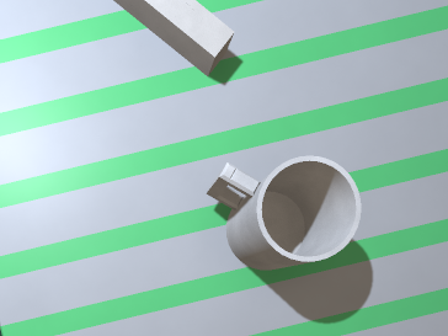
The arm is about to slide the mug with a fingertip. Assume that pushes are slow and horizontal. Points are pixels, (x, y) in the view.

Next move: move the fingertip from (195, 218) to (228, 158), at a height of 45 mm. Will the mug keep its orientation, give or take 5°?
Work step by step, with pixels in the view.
In the view, it goes mostly up.
The center of mass is at (275, 218). Projected to the push's height, it's at (281, 215).
The push's line passes left of the center of mass.
Pushing up, left of the center of mass, turns it clockwise.
Answer: No.
